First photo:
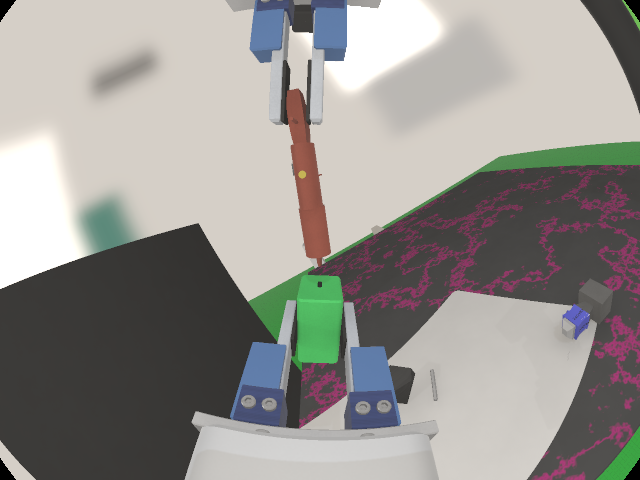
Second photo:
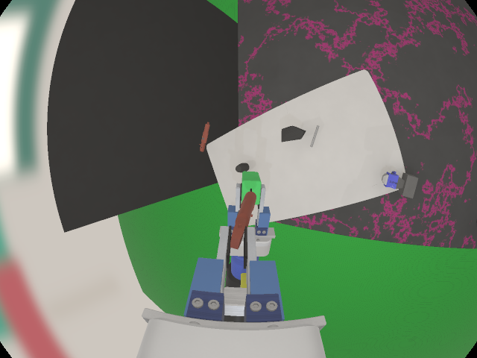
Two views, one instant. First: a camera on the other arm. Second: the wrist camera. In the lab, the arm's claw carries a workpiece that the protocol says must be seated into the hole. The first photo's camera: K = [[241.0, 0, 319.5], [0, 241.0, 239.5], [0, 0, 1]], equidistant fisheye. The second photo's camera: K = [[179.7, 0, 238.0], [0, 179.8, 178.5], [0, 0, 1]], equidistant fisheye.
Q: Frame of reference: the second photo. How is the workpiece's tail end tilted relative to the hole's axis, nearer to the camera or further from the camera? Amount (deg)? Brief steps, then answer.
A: Tip at (251, 194)
50 mm back along its center line: (244, 214)
If it were straight, that would be at (253, 215)
The difference has a component of 1.5 px nearer to the camera
At about 0.9 px/mm, that's 1.5 / 0.9 = 1.7 mm
Its tail end leans asin(1.7 / 50) = 2° that way, so its tip points further from the camera
=> 2° nearer
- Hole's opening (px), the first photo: (319, 284)
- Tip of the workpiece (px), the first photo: (320, 264)
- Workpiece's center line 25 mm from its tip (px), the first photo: (313, 222)
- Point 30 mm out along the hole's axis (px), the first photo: (321, 234)
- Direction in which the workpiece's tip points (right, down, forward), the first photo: [0.14, 0.96, 0.26]
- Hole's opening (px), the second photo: (250, 191)
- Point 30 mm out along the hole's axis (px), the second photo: (252, 201)
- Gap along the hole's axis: 12.2 mm
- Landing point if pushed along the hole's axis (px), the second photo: (250, 191)
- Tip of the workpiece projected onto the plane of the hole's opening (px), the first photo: (319, 284)
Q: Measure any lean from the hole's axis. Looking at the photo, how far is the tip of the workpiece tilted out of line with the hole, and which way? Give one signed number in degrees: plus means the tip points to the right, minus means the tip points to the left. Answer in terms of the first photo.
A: 10°
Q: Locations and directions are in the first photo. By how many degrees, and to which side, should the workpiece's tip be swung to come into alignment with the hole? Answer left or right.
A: 10 degrees, left
